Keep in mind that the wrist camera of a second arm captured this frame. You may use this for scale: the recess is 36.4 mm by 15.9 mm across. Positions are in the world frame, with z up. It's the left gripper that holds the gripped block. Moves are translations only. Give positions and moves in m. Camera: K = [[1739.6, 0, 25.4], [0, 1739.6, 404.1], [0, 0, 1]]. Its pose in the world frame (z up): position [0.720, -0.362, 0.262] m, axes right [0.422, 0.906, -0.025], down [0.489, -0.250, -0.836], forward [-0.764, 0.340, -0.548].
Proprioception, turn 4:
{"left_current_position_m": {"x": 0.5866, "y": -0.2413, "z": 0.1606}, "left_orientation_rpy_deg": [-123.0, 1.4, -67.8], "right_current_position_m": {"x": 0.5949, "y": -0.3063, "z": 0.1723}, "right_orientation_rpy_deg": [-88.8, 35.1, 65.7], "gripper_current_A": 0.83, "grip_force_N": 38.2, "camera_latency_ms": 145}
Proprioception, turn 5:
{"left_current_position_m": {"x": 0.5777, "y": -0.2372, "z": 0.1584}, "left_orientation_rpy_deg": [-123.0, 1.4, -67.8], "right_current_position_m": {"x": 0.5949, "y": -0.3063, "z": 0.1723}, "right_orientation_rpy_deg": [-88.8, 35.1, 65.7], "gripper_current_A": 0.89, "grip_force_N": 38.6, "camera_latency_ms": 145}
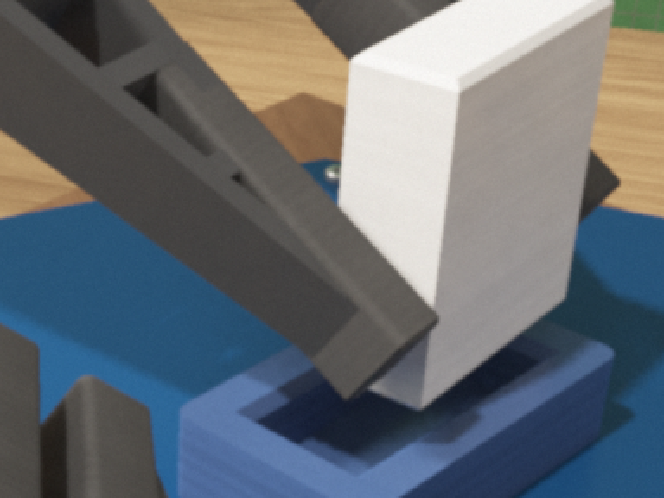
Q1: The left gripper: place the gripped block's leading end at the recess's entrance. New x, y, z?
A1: {"x": 0.5789, "y": -0.2446, "z": 0.1552}
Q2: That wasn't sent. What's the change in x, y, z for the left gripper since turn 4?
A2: {"x": -0.0089, "y": 0.0041, "z": -0.0022}
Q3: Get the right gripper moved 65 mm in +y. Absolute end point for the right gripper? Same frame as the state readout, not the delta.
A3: {"x": 0.5949, "y": -0.2413, "z": 0.1723}
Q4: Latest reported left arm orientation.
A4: [-123.0, 1.4, -67.8]
